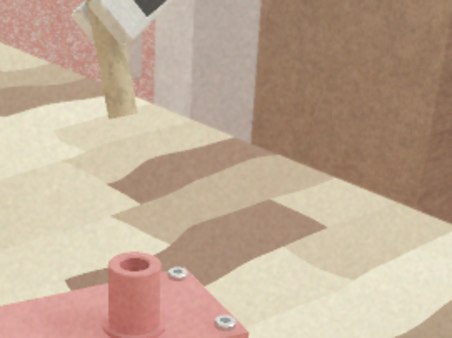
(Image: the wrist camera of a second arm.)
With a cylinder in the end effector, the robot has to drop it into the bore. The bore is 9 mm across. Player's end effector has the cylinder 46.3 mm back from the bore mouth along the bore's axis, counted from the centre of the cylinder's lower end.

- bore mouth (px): [134, 263]
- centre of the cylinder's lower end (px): [123, 116]
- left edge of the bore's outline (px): [119, 263]
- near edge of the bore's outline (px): [134, 270]
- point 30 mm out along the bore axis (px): [134, 169]
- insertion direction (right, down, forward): [0.03, 0.84, 0.55]
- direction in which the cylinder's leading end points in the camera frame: [0.19, 0.95, 0.23]
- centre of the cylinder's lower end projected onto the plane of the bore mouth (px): [123, 266]
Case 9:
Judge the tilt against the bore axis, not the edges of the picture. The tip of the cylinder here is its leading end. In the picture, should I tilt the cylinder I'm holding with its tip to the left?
Yes
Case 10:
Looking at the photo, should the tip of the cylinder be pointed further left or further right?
It should be pointed further left.
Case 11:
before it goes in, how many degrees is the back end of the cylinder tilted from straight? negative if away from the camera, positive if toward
-19°
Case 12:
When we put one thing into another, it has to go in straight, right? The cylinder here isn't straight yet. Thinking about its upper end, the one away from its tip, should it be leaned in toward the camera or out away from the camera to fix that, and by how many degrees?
In toward the camera, 19 degrees.
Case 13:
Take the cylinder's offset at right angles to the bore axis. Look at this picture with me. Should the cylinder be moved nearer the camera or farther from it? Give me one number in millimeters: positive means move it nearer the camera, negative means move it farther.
-2.2 mm
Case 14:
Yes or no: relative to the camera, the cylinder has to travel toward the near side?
No
